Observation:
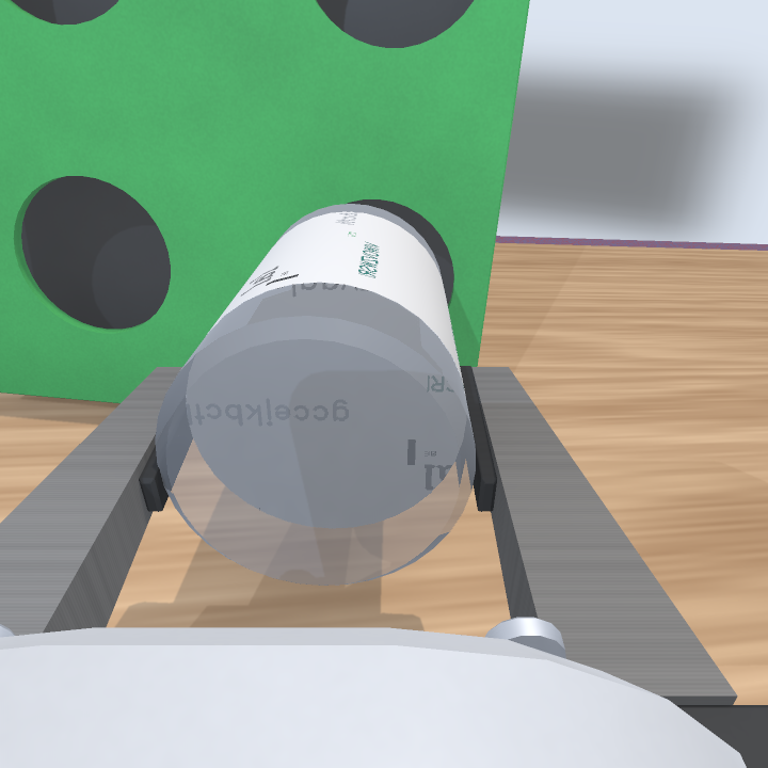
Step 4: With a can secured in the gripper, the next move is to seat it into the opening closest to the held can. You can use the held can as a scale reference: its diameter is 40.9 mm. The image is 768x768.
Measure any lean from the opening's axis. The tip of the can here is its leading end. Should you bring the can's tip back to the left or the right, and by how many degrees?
The right, 2.8°

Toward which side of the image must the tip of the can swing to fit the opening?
Right
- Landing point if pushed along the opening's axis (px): [363, 268]

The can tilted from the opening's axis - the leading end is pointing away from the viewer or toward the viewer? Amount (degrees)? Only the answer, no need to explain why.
Toward, 1.0°
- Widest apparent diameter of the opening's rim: 161 px
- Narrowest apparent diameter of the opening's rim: 155 px
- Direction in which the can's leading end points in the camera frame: [0.03, -0.45, 0.89]
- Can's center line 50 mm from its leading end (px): [331, 393]

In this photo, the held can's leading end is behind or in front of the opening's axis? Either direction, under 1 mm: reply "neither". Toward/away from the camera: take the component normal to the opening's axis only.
In front
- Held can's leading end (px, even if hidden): [353, 293]
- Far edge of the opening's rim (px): [349, 352]
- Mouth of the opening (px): [373, 282]
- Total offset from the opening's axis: 4.6 mm
